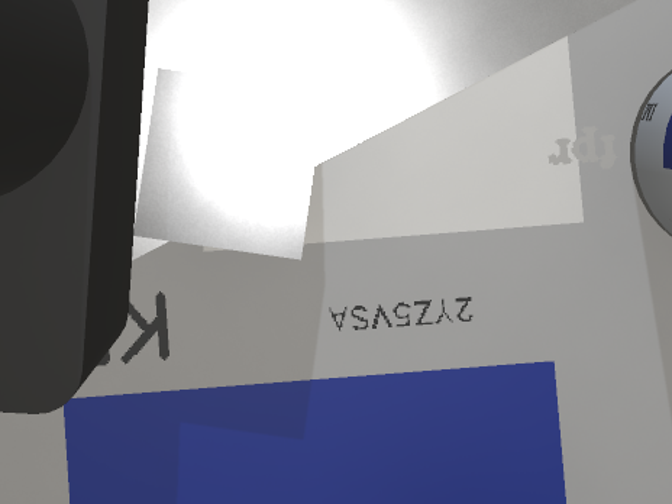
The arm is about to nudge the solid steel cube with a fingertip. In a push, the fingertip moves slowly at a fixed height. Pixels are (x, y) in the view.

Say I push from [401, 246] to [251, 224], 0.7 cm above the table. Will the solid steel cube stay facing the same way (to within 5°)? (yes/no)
no
